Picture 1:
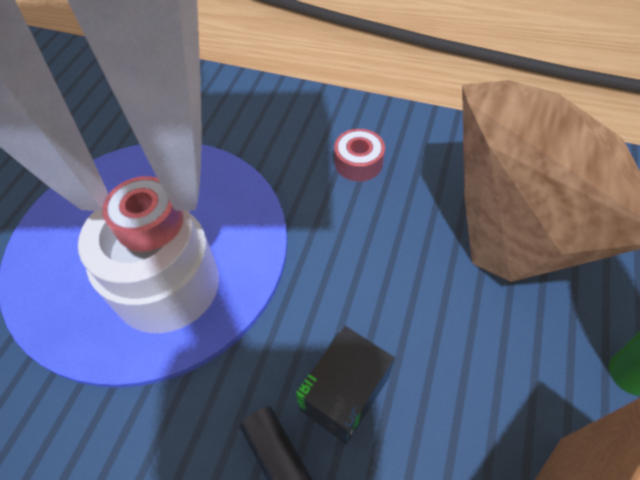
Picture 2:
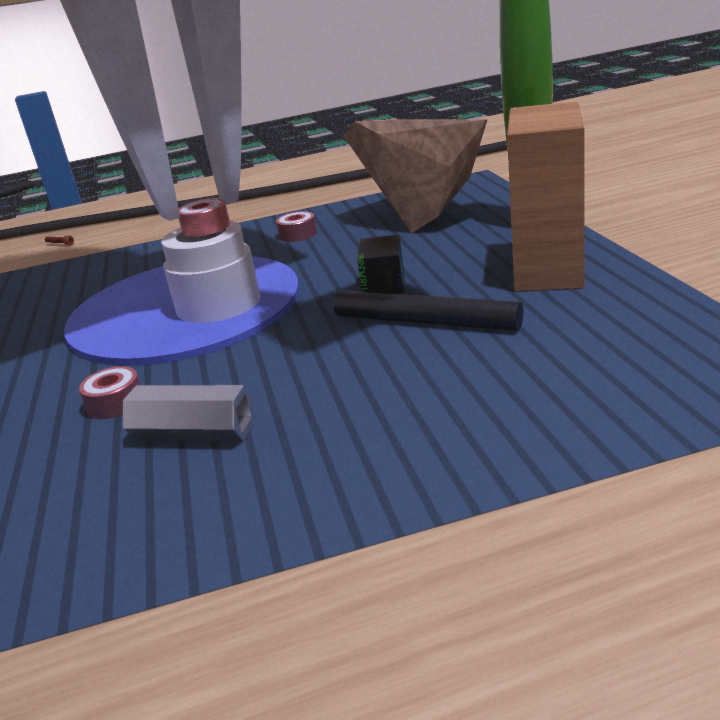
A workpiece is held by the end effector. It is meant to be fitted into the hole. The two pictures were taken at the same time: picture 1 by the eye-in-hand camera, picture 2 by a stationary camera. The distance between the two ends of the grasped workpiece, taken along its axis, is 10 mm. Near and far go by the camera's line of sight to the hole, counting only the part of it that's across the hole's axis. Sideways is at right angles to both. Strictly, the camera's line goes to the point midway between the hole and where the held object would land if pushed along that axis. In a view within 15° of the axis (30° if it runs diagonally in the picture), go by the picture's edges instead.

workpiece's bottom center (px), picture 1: [149, 222]
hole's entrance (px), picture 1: [135, 232]
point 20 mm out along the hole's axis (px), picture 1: [111, 193]
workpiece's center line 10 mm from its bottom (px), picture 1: [138, 203]
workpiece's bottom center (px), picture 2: [206, 227]
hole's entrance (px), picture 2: [201, 233]
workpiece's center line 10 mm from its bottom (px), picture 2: [200, 206]
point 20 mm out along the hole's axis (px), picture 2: [190, 189]
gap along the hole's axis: 0.4 mm
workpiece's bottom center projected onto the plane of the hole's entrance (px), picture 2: [206, 228]
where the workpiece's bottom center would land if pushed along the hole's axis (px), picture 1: [149, 223]
